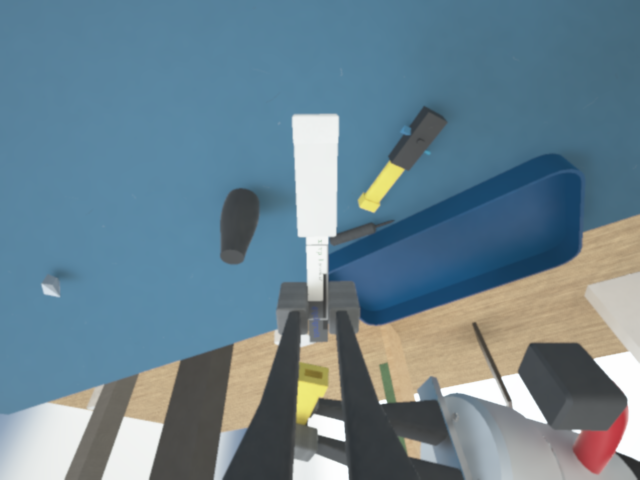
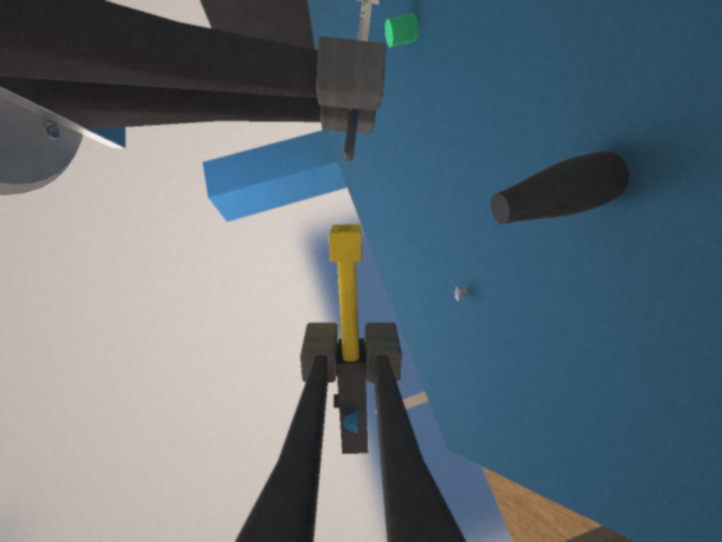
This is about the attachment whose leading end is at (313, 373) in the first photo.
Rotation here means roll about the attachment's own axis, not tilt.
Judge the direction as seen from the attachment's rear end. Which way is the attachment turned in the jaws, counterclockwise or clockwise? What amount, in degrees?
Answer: Counterclockwise, 0.6 deg

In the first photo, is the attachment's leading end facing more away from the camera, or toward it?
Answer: Toward
